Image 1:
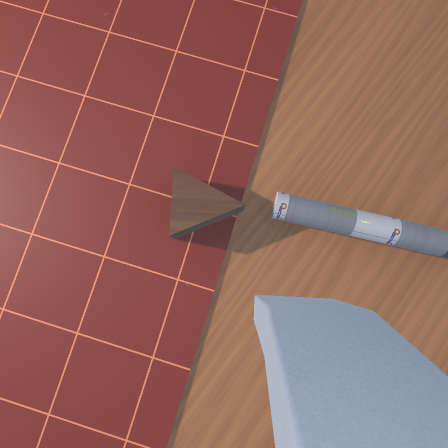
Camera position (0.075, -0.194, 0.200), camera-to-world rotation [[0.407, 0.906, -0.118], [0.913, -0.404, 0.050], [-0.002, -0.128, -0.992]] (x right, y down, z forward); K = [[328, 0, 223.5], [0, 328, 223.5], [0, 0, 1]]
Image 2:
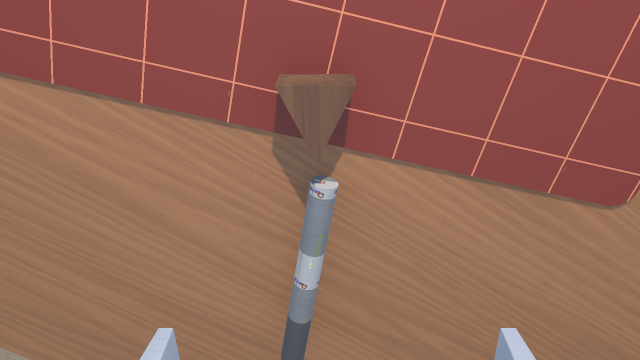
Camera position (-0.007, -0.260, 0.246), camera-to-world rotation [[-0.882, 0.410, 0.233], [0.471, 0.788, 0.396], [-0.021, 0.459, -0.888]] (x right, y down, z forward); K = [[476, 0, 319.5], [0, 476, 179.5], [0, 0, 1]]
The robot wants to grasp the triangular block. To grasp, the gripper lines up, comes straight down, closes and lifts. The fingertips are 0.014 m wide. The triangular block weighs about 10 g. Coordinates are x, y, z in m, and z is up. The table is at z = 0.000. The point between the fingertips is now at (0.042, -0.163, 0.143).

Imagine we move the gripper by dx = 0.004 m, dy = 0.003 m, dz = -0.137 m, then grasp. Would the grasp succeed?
No

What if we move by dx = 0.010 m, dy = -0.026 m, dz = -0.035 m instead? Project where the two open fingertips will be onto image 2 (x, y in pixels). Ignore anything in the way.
(138, 230) and (412, 228)

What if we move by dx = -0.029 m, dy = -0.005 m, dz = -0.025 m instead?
(261, 248) and (553, 246)
